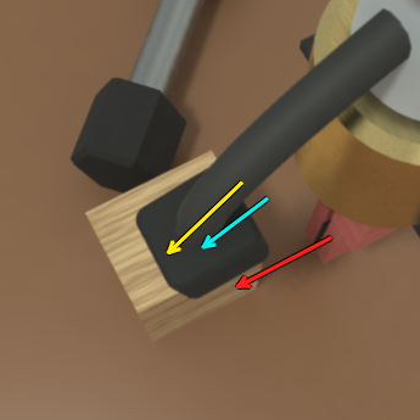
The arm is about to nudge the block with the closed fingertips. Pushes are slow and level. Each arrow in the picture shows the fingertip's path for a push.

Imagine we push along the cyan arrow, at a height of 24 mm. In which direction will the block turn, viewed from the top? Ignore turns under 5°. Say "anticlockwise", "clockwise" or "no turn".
no turn
